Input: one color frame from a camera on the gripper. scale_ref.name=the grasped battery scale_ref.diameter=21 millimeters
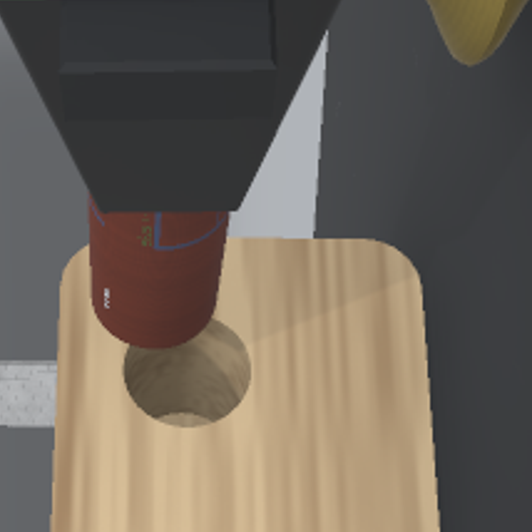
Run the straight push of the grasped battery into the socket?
Not yet. Move the grasped battery 6.0 mm right and 8.6 mm closer to the camera. Then guide it straight in.

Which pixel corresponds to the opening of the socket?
(187, 369)

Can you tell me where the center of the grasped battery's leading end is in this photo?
(153, 295)

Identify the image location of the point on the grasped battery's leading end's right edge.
(216, 298)

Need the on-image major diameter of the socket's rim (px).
128 px

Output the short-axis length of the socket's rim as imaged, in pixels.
113 px

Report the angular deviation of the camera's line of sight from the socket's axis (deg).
29.2°

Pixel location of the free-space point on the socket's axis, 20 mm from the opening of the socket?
(190, 305)

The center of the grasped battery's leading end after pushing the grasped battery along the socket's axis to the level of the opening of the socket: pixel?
(153, 324)

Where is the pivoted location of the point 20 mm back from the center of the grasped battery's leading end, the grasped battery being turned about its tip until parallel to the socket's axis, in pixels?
(154, 221)

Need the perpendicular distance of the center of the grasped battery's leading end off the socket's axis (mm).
10.5 mm
